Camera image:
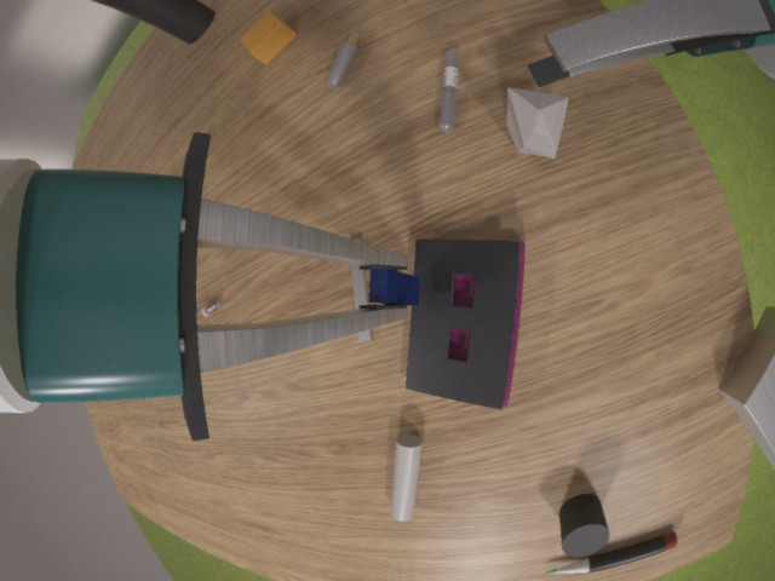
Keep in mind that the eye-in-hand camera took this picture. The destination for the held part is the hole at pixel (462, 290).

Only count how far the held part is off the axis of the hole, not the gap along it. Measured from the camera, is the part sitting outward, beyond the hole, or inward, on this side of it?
Outward
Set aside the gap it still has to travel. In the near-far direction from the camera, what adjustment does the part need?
Move it nearer the camera.
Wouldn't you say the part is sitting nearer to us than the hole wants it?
No
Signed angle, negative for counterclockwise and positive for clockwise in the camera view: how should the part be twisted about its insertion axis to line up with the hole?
5°
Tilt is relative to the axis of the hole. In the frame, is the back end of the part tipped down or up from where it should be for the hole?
up
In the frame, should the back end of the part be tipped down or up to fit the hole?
down
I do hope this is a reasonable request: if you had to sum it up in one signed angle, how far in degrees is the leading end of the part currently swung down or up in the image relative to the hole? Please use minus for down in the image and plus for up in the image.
-7°
